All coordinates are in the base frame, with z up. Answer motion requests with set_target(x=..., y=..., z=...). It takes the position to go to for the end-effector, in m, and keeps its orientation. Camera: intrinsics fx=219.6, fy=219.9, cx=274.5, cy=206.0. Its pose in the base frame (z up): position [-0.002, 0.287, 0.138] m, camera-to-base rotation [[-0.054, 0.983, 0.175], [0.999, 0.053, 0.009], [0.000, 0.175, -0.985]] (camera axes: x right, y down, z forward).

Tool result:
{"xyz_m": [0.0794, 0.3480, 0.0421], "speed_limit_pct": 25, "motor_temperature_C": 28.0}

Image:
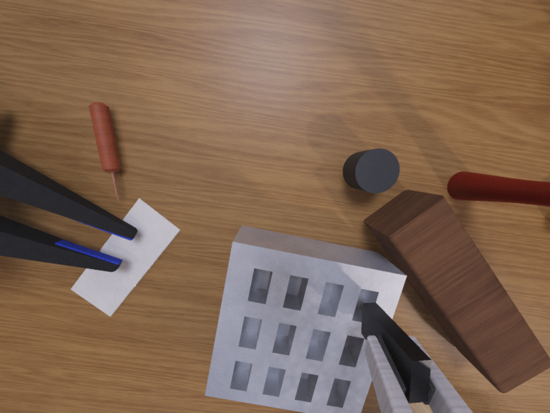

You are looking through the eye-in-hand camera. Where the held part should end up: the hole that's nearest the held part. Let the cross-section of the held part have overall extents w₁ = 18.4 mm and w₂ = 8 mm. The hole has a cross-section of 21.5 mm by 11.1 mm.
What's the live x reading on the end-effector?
0.0794 m
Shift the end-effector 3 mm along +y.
set_target(x=0.0794, y=0.3510, z=0.0421)
